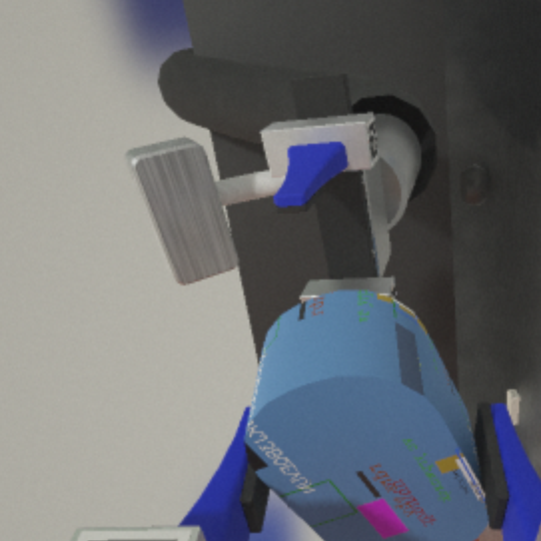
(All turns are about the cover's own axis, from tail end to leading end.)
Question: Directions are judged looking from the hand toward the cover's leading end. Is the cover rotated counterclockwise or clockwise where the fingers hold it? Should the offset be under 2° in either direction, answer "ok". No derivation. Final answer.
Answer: counterclockwise

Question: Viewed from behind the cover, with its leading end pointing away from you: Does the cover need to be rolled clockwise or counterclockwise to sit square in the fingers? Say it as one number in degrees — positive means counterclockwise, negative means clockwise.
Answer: -24

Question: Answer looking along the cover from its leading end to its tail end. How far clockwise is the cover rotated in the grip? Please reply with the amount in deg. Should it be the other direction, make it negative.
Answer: +24

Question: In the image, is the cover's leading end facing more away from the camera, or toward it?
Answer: away

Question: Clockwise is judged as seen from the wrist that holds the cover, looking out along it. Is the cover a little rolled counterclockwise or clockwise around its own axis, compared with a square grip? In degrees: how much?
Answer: 24° counterclockwise
